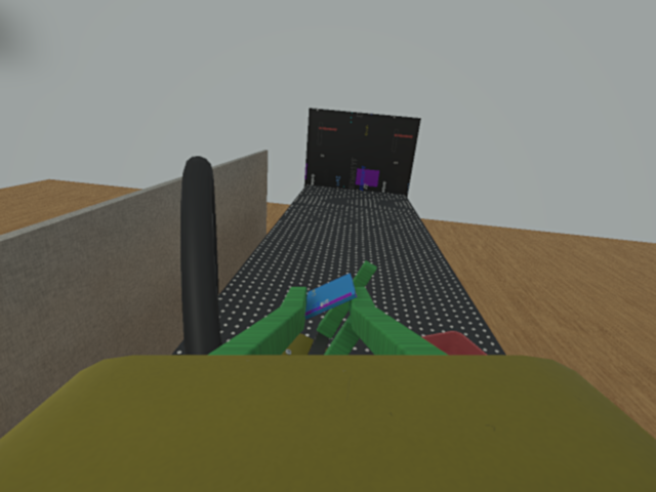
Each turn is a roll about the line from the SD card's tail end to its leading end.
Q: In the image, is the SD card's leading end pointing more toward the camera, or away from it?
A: away
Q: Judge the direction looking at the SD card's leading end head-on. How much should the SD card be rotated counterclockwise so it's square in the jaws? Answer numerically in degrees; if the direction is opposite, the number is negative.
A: 25
